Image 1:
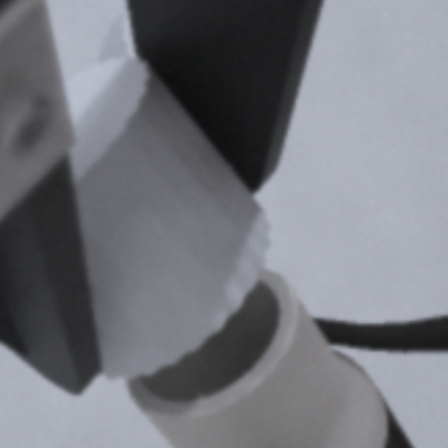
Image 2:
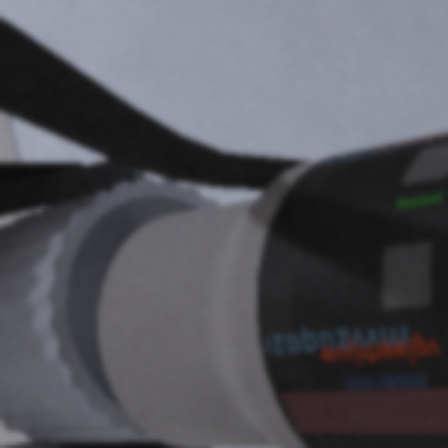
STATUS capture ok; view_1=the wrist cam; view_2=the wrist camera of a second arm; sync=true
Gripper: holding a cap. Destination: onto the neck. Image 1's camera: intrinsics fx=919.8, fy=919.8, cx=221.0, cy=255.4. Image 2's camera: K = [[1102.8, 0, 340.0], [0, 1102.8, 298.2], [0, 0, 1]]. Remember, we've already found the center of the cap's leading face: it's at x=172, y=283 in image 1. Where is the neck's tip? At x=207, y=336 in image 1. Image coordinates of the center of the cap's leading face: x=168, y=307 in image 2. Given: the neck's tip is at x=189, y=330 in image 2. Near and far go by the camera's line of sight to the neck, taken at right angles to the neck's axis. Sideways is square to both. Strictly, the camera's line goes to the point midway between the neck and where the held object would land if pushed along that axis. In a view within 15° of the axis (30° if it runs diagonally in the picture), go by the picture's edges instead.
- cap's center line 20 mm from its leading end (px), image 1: x=90, y=195
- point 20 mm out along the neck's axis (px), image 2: x=93, y=338
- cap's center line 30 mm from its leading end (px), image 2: x=60, y=326
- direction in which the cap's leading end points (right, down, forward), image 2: [0.68, -0.11, -0.72]
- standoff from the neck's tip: 8.3 mm
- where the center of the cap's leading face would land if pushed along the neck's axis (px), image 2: x=209, y=303
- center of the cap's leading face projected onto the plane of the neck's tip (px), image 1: x=197, y=317

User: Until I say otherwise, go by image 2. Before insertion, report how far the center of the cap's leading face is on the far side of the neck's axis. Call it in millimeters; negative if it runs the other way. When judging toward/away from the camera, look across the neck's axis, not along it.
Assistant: 4.2

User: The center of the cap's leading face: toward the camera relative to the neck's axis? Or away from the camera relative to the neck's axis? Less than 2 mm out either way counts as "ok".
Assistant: away

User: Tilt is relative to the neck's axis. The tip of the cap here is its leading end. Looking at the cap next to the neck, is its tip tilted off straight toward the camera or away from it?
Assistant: Its tip is tilted off toward the camera.

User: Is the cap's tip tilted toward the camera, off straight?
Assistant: Yes.

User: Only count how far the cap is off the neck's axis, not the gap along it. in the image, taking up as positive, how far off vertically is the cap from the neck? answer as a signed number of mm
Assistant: +3.3 mm

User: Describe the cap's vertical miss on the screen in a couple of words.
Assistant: Too far up

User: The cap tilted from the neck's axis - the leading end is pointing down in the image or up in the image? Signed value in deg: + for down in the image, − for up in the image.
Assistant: -2

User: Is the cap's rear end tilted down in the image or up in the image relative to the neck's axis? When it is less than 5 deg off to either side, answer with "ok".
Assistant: ok
